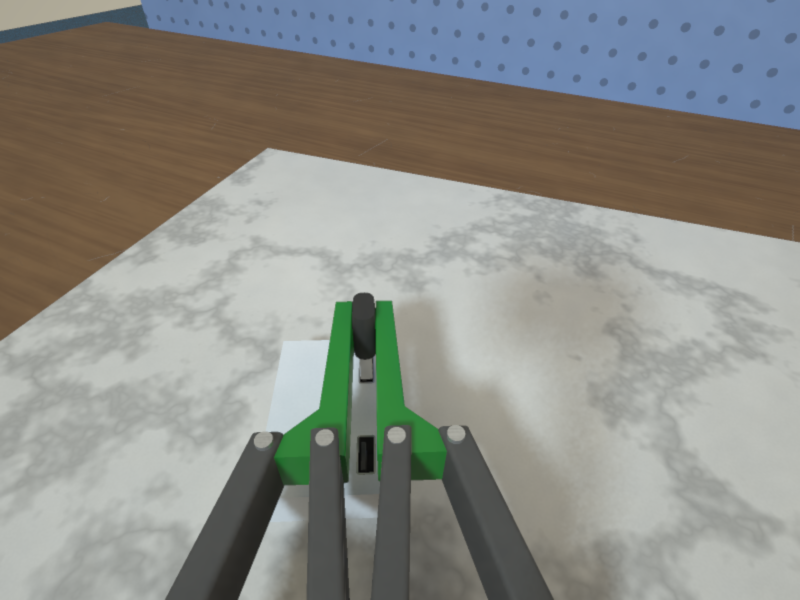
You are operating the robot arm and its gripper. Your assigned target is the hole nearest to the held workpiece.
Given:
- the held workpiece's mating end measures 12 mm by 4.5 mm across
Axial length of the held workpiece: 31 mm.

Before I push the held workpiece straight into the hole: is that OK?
Yes. It's lined up and straight, so push it straight in.
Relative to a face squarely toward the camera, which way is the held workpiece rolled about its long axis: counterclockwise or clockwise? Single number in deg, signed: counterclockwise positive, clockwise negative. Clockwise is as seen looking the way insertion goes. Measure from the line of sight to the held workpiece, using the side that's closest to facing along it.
-3
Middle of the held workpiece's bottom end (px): [366, 366]
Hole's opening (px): [366, 368]
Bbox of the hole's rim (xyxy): [359, 355, 373, 382]
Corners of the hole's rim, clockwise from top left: [360, 356], [373, 355], [373, 382], [359, 382]
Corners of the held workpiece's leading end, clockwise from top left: [360, 354], [372, 354], [372, 379], [360, 379]
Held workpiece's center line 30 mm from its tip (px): [363, 308]
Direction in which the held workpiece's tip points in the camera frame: [-0.02, 0.74, 0.67]
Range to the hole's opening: 17.1 cm
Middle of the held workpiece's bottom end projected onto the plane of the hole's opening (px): [366, 369]
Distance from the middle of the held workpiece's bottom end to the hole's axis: 0 mm
